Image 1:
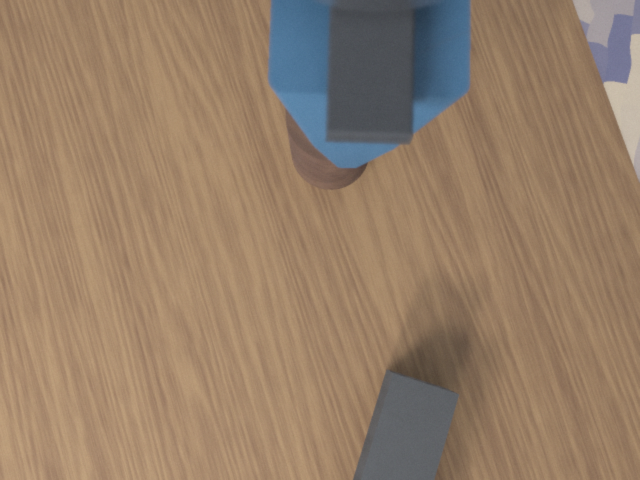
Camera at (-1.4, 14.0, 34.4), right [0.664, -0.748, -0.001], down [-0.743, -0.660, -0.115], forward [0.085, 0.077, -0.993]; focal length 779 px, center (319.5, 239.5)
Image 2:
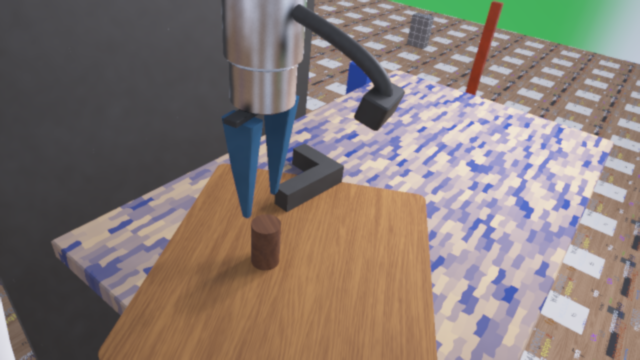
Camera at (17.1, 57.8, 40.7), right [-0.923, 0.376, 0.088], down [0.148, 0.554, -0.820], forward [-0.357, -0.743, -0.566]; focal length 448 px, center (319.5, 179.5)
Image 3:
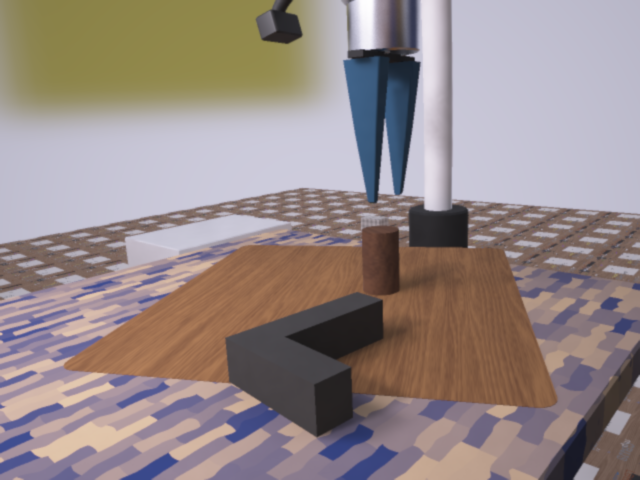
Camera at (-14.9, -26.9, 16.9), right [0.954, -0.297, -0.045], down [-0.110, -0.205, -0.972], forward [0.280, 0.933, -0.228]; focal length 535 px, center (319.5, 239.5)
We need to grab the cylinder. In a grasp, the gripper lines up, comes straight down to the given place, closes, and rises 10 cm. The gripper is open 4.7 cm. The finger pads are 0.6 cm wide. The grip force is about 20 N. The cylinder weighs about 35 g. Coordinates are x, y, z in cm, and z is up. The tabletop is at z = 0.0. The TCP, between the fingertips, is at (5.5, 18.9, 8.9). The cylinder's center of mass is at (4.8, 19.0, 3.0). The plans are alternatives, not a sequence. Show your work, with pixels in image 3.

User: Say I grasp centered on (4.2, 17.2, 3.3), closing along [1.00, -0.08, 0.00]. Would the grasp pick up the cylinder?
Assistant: Open fingertips: (357, 264) and (406, 259)
Their height above the table: 3.3 cm
Way in: clear.
The fingers overlap it by 2.7 cm from their tips.
They meet a corner or a slope.
That's too steep for friction to hold.
Answer: No

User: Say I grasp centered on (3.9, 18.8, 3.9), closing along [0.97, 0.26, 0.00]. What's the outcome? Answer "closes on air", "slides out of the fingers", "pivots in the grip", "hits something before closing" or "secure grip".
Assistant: Open fingertips: (352, 256) and (391, 248)
Their height above the table: 3.9 cm
Way in: a finger hits the cylinder at (390, 226).
Answer: hits something before closing

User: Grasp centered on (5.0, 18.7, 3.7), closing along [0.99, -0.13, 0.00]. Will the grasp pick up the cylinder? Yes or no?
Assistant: Open fingertips: (359, 255) and (406, 251)
Their height above the table: 3.7 cm
Way in: clear.
The fingers overlap it by 2.3 cm from their tips.
Width at the pads: 3.5 cm
Once gripped, the pads press on it head-on.
Weight: about 35 g
Center of mass: (380, 259), 0.3 cm horizontally from the middle of where it's gripped
The pads can hold that.
Answer: Yes

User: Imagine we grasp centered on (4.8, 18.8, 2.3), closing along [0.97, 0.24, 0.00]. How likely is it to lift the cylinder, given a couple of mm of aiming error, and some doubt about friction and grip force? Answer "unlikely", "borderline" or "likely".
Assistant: Open fingertips: (360, 272) and (400, 263)
Their height above the table: 2.3 cm
Way in: clear.
The fingers overlap it by 3.7 cm from their tips.
Width at the pads: 3.4 cm
Once gripped, the pads press on it head-on.
Weight: about 35 g
Center of mass: (380, 259), 0.1 cm horizontally from the middle of where it's gripped
The pads can hold that.
Answer: likely

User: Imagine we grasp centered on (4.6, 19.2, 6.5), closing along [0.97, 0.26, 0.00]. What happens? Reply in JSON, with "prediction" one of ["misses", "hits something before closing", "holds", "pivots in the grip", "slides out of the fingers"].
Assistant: Open fingertips: (356, 227) and (396, 220)
Their height above the table: 6.5 cm
Way in: clear.
Between the pads: nothing. They close 0.5 cm short of it.
Answer: {"prediction": "misses"}

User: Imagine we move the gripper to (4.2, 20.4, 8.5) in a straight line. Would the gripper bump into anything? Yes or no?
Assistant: Path of the gripper's tip: (386, 198) to (367, 202)
Height above the table: 8.9 cm to 8.5 cm
Nothing is in the way.
Answer: No

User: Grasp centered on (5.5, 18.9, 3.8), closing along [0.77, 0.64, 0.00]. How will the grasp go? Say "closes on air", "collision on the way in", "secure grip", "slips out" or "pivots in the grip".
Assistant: Open fingertips: (376, 257) and (397, 245)
Their height above the table: 3.8 cm
Way in: clear.
The fingers overlap it by 2.2 cm from their tips.
Width at the pads: 3.5 cm
Once gripped, the pads press on it head-on.
Weight: about 35 g
Center of mass: (380, 259), 0.5 cm horizontally from the middle of where it's gripped
The pads can hold that.
Answer: secure grip

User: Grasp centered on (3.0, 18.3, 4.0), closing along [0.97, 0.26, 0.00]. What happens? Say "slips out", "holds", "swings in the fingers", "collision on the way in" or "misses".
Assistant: Open fingertips: (344, 258) and (384, 249)
Their height above the table: 4.0 cm
Way in: a finger hits the cylinder at (387, 228).
Answer: collision on the way in
